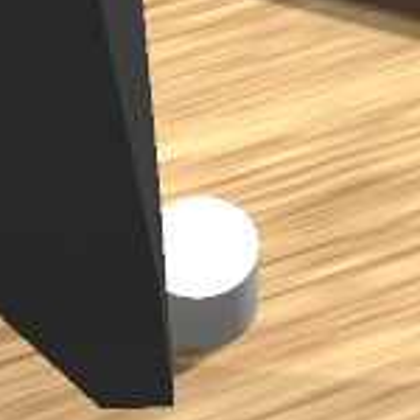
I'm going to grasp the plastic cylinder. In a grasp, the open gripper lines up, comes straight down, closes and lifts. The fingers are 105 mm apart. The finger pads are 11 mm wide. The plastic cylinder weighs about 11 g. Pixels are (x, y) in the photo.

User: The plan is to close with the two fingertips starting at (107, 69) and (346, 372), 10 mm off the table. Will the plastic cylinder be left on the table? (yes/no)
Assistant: yes
